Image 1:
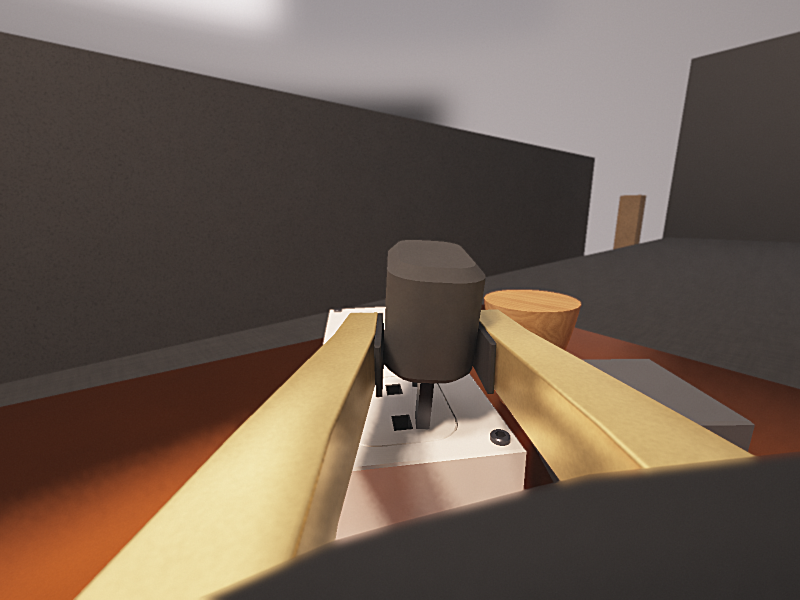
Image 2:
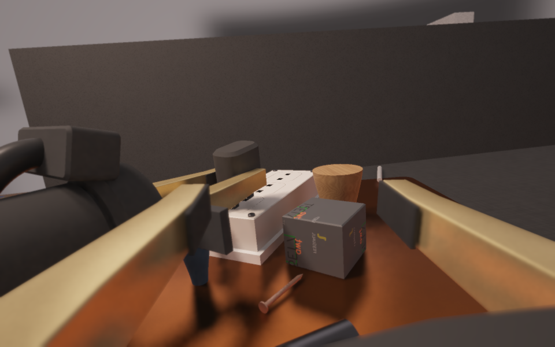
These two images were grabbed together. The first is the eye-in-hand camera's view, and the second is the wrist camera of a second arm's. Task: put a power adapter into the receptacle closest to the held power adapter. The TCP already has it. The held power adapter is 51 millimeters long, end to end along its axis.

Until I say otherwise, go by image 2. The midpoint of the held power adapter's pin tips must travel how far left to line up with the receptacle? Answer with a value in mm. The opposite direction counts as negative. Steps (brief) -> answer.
Bottom at (243, 202), receptacle at (239, 203)
Gap along the axis ≈ 2.8 mm
Pushed straight in, it lands at (243, 205)
Its miss has a component of 3.8 px right
Scale that way ≈ 1.13 px/mm
Offset = 3.8 / 1.13 = 3.4 mm
Final answer: 3.4
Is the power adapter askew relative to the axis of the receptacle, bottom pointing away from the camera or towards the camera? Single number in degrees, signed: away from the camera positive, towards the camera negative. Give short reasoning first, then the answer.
If it were straight, the power adapter would be seen about 72° from end-on
It's seen about 65° from end-on
Its back end leans 72 - 65 = 7° towards the camera, so its bottom points away from the camera
Final answer: 7
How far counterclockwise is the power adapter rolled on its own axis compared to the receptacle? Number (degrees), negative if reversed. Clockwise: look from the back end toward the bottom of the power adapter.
-6
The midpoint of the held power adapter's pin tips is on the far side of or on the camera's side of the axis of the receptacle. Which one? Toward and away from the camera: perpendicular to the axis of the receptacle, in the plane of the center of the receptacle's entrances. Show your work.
Image 2: bottom at (243, 202), receptacle at (239, 203)
Image 1: bottom at (419, 401), receptacle at (397, 404)
Let g be the gap along the axis, d the offset away from image 2's camera, and s the offset to the right in image 2
s ≈ 3.4 mm
In image 2 it looks 0.4 mm out along the axis: 0.95 g + 0.31 d = 0.4
In image 1 it looks 7.4 mm across the axis (right is positive): -0.66 d + 0.75 s = 7.4
Solving: g = 2.8 mm, d = -7.3 mm
Final answer: Camera's side
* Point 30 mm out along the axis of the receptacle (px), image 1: (395, 322)
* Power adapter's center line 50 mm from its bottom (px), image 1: (432, 256)
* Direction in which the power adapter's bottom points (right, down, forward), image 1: [-0.06, 0.94, 0.35]
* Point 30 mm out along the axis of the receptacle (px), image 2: (235, 171)
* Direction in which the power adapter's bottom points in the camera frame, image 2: [0.08, 0.93, 0.35]
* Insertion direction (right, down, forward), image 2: [0.08, 0.97, 0.23]
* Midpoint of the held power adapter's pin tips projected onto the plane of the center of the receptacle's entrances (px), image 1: (419, 409)
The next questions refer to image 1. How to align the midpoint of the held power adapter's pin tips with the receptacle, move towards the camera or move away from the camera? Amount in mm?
Away, 3.1 mm
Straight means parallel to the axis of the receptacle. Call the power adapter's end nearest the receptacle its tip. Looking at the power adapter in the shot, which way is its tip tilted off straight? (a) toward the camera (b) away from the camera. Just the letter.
b
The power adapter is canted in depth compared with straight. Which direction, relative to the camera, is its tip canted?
Away from the camera
